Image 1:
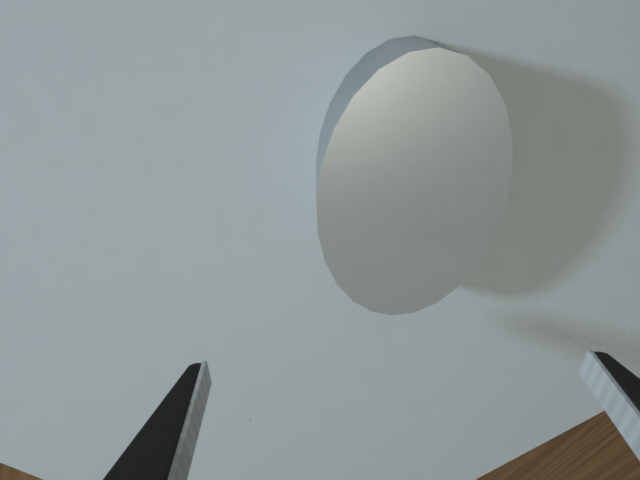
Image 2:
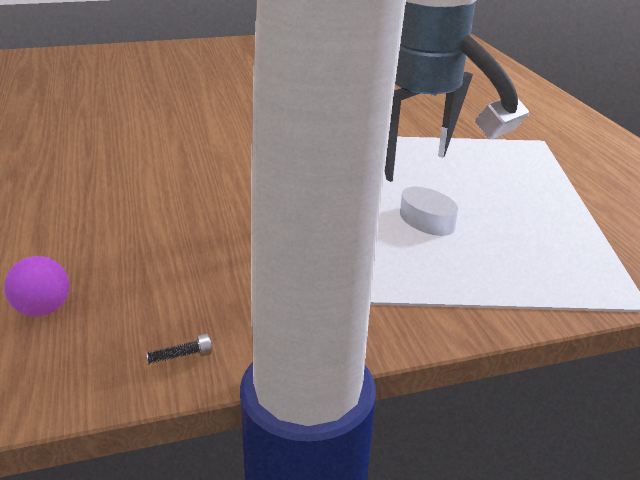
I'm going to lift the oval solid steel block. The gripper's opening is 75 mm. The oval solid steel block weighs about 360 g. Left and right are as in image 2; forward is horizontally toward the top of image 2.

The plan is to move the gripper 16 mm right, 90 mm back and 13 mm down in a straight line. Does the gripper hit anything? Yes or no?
No
